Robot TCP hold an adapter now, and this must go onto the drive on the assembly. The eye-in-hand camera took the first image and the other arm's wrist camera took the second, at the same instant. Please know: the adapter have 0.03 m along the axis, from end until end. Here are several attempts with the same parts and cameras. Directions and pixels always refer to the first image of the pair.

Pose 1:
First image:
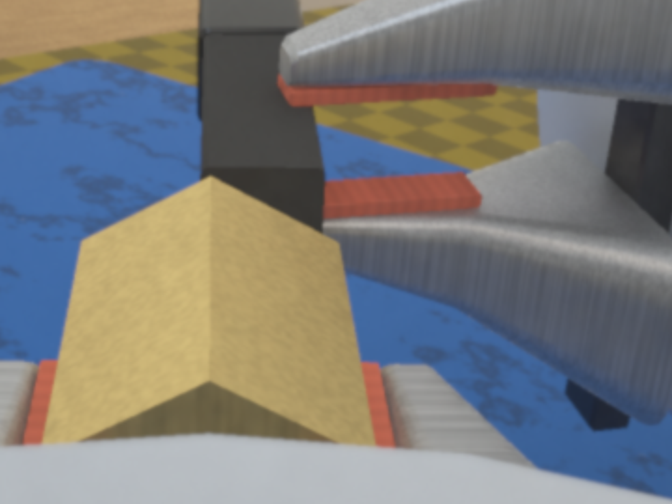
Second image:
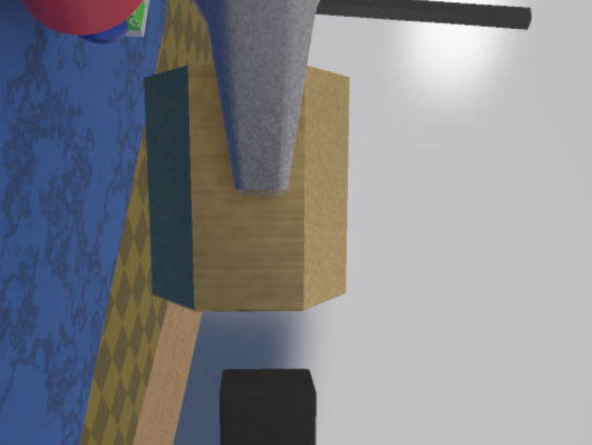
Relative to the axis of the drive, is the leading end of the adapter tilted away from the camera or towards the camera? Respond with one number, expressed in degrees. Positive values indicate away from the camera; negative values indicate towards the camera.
0
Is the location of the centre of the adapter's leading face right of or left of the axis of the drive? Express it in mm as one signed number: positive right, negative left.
-5.4
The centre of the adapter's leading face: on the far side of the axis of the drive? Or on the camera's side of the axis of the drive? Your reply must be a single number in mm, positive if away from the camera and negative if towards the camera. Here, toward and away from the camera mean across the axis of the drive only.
2.1
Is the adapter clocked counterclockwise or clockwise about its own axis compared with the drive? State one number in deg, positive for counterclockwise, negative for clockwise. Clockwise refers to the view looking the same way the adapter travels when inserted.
0
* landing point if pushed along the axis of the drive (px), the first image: (210, 241)

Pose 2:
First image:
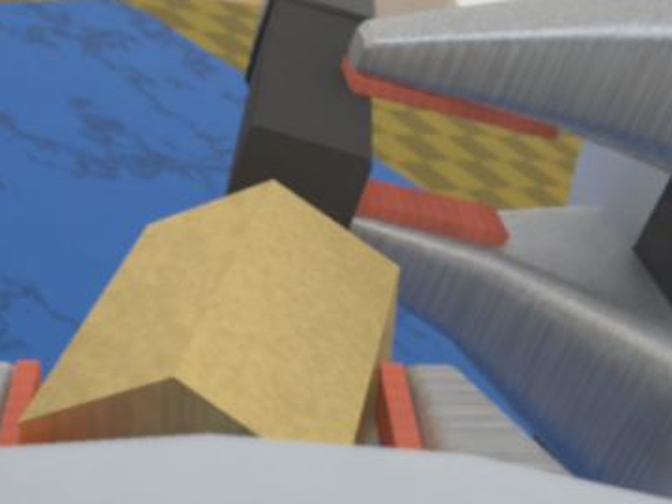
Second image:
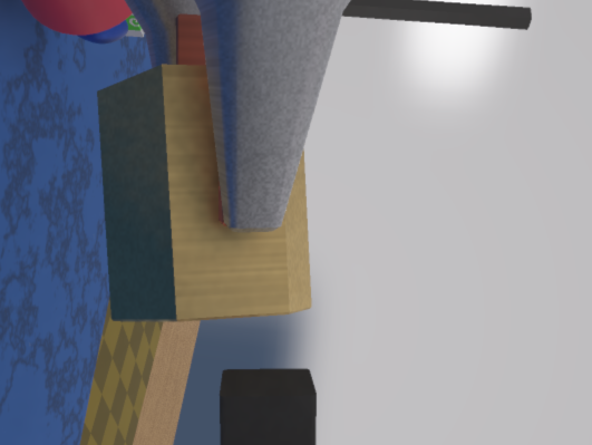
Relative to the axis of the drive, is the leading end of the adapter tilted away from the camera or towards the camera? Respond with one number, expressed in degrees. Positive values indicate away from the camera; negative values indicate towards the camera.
-1
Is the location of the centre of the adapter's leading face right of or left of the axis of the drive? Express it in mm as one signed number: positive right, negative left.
-1.2
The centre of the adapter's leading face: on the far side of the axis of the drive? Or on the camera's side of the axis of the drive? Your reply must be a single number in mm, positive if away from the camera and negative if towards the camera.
6.8
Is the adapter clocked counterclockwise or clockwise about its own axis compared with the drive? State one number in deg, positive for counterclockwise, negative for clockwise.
14
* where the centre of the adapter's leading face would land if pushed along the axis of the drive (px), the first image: (275, 253)

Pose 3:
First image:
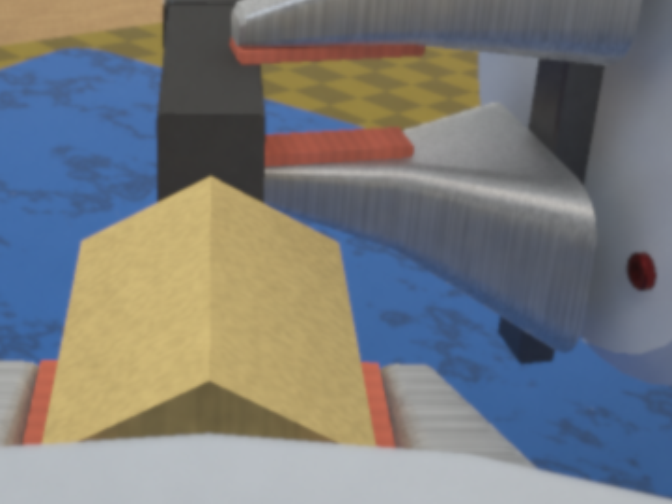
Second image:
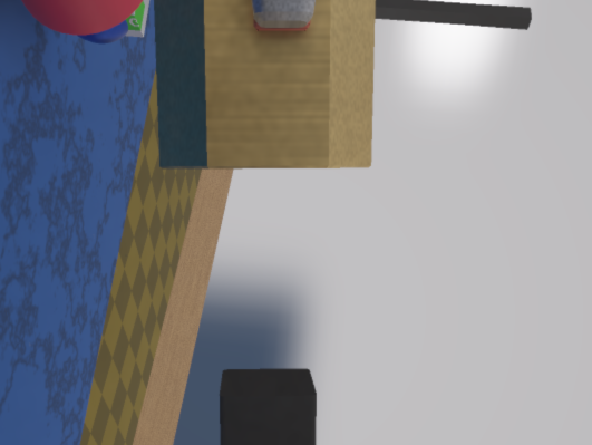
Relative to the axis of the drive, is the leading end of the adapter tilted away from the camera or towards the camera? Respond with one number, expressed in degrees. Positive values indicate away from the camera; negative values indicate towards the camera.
0
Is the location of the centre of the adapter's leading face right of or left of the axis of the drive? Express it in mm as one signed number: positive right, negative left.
0.0
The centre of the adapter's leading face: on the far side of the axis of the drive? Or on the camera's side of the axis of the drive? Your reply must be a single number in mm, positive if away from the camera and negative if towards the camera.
0.0
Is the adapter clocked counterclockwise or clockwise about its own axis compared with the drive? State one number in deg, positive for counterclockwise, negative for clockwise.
0
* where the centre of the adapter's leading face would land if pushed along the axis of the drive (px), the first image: (210, 162)

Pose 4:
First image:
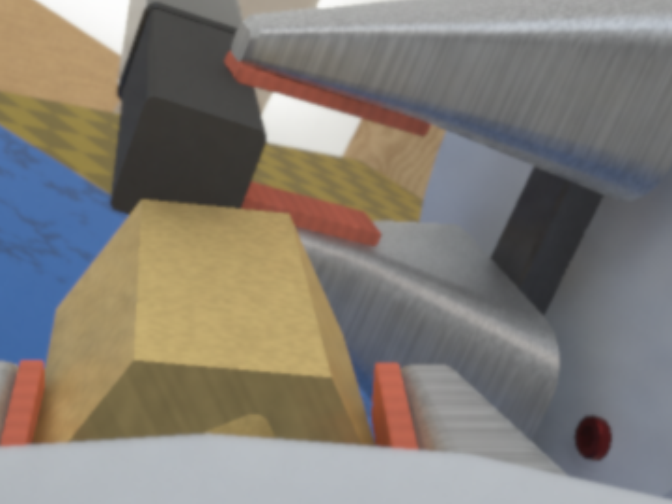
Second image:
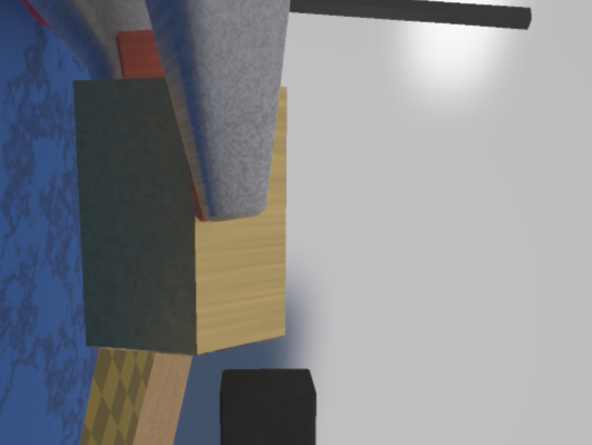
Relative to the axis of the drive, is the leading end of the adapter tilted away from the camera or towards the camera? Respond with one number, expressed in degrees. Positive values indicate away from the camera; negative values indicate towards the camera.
0
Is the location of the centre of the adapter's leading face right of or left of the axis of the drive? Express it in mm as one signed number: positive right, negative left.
0.3
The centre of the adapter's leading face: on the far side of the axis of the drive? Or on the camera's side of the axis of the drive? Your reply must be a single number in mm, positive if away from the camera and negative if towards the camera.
12.0
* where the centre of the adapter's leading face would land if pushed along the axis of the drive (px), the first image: (198, 280)

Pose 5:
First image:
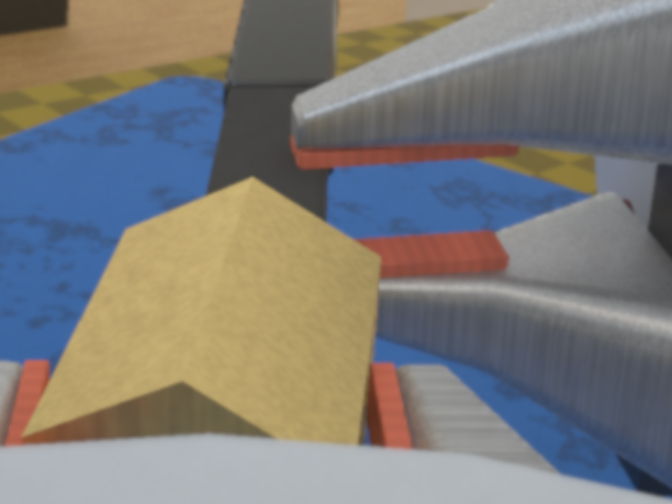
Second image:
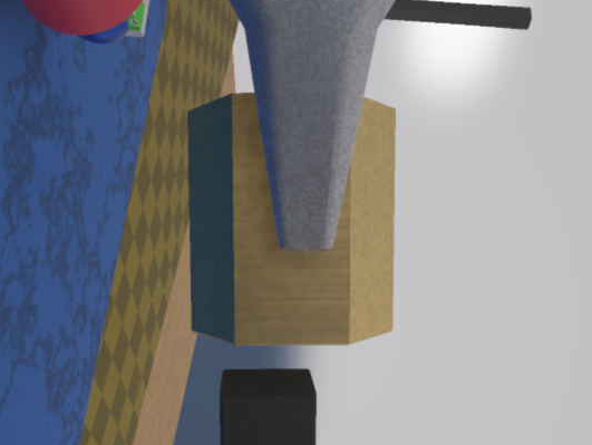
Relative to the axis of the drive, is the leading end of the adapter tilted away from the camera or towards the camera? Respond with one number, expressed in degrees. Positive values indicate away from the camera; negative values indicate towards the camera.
-1
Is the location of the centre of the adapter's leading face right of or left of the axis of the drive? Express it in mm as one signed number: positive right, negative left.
-0.8
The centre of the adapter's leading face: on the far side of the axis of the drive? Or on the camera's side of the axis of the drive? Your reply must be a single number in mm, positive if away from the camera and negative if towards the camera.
-3.3
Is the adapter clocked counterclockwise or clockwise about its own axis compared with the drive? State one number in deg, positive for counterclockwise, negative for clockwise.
-3
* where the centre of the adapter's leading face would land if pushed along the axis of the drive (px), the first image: (255, 263)
